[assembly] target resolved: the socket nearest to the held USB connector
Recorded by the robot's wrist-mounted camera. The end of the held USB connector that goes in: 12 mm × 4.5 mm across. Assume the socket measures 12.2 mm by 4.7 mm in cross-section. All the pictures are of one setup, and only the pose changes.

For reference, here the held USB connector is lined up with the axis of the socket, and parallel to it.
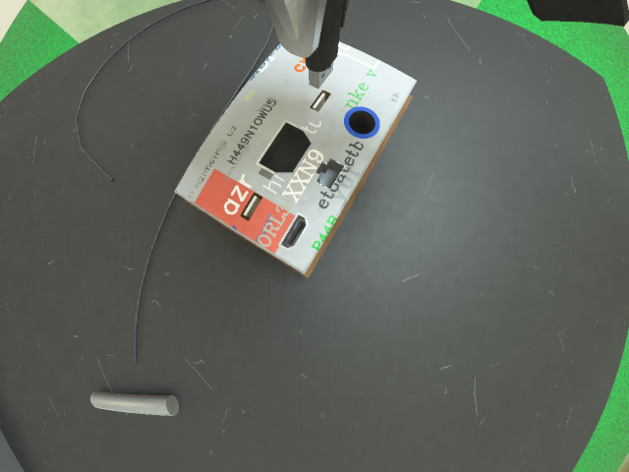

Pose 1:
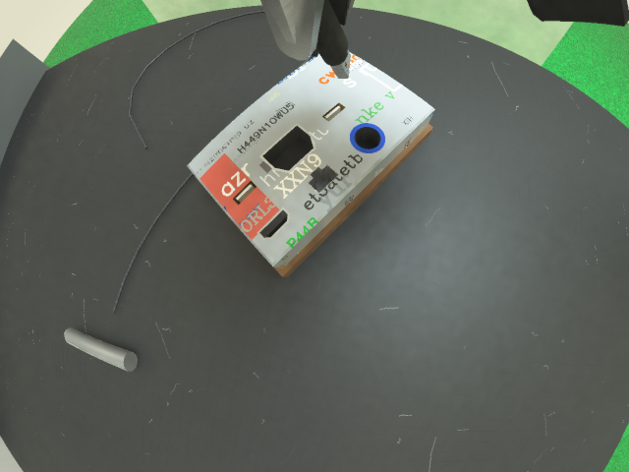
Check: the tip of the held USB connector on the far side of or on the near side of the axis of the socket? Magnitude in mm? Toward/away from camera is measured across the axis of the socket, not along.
2.1 mm to the far side
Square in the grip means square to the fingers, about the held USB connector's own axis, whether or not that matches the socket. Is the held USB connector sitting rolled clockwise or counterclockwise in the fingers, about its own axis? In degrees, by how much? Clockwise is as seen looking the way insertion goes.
21° counterclockwise
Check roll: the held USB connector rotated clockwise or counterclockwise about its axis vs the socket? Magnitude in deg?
36° counterclockwise
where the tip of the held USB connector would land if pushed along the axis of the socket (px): [345, 108]
